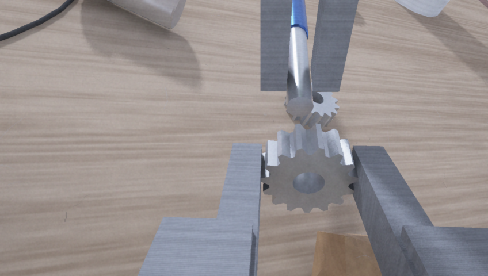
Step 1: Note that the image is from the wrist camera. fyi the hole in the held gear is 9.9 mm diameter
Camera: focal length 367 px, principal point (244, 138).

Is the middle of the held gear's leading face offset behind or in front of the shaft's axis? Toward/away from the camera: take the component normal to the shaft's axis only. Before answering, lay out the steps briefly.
Leading end at (306, 157), shaft at (299, 106)
Gap along the axis ≈ 19.6 mm
Pushed straight on, it lands at (303, 116)
Its miss has a component of 9.9 px away from the viewer
Scale that way ≈ 1.98 px/mm
Offset = 9.9 / 1.98 = 5.0 mm
=> behind
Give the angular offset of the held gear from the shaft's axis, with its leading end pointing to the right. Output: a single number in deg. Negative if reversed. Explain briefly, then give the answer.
Leading end at (306, 157)
10 mm back along its center line: (308, 180)
If it were straight, that would be at (308, 182)
The difference has a component of 0.4 px to the right
At about 3.22 px/mm, that's 0.4 / 3.22 = 0.1 mm
Its rear end leans asin(0.1 / 10) = 1° that way, so its leading end points to the left
=> -1
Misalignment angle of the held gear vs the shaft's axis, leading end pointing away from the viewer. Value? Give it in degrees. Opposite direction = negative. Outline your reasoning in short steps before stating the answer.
Leading end at (306, 157)
10 mm back along its center line: (308, 180)
If it were straight, that would be at (308, 182)
The difference has a component of 2.2 px toward the viewer
At about 1.86 px/mm, that's 2.2 / 1.86 = 1.2 mm
Its rear end leans asin(1.2 / 10) = 7° that way, so its leading end points away from the viewer
=> 7
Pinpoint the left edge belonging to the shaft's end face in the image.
(286, 108)
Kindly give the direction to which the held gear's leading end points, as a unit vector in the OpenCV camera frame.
[0.06, -0.66, 0.75]
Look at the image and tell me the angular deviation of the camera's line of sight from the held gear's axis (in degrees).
44°
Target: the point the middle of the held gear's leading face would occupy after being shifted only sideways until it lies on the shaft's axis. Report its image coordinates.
(302, 148)
